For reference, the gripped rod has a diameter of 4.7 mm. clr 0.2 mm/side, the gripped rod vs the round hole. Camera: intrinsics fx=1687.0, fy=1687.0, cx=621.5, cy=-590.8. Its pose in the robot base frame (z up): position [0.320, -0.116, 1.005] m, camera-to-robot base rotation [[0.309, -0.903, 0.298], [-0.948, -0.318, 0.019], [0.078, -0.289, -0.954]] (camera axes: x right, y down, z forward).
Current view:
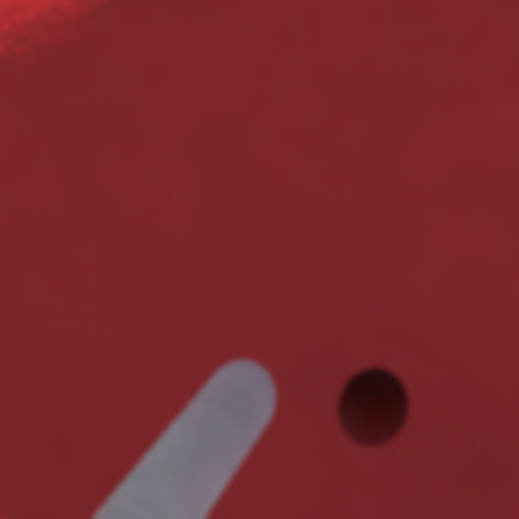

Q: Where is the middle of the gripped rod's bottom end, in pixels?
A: (240, 399)

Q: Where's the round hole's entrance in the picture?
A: (373, 406)

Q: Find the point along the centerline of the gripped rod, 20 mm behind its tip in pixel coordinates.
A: (166, 496)

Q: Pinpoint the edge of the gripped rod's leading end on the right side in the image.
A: (275, 399)

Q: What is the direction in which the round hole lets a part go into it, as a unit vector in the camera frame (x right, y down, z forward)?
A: [-0.08, 0.29, 0.95]

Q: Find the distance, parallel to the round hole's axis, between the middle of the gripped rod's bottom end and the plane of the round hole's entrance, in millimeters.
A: Unclear when looking along the axis: probably 6 to 21 mm. A look from the side would help.

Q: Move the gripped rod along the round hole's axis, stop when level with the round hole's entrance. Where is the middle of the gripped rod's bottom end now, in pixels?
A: (257, 366)

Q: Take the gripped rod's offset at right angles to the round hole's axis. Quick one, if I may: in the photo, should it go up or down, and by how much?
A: Down, 2.7 mm

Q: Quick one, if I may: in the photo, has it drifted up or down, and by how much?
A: Up, 2.7 mm

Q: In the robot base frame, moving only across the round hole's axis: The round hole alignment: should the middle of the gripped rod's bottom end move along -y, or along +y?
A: -y

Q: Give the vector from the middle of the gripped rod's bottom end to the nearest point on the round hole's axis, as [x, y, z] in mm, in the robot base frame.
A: [0.0, -8.8, 0.0]

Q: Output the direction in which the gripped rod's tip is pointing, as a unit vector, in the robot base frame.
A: [0.02, -0.06, -1.00]

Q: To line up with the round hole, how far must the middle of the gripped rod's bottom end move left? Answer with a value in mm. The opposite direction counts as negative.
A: -8.4

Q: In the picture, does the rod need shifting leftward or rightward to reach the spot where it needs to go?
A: It needs shifting rightward.

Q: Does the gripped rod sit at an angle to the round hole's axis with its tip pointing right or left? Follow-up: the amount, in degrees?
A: Right, 4°

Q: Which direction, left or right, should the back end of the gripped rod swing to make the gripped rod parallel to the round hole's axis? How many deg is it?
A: Right, 4°

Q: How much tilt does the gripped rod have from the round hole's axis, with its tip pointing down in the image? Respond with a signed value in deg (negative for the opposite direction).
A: 0
